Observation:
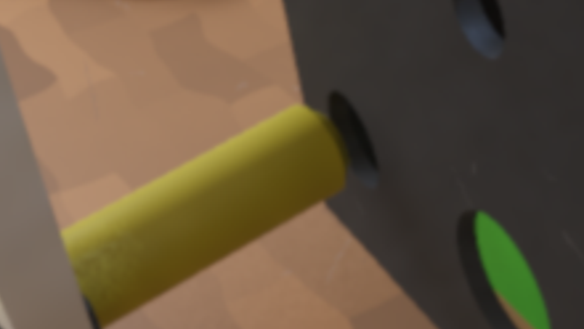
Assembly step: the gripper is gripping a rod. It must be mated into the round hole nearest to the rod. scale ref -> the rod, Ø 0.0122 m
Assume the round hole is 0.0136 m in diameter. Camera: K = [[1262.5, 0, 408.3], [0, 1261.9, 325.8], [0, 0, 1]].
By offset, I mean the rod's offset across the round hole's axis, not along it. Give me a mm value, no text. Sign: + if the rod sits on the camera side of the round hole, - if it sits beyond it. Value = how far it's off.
2.9
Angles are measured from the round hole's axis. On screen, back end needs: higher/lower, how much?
Higher, 5°
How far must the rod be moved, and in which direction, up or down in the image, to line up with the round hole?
1.0 mm down
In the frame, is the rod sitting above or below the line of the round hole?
Above
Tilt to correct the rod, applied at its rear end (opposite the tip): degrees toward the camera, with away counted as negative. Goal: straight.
-6°
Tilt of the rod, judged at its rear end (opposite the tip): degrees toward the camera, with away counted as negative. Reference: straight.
6°
